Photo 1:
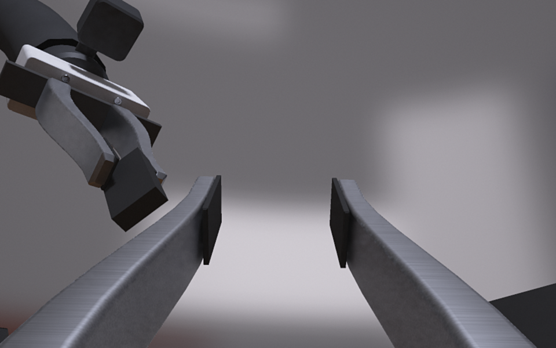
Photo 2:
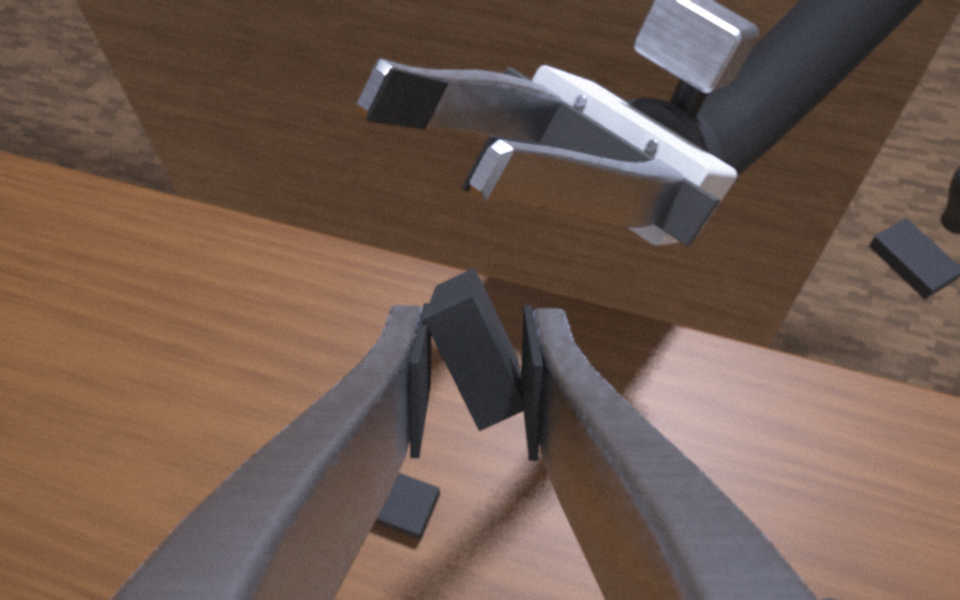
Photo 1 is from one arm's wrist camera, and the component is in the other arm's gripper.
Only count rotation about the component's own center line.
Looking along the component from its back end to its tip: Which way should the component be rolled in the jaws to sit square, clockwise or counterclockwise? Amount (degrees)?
27° clockwise

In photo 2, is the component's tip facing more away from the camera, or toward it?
Away
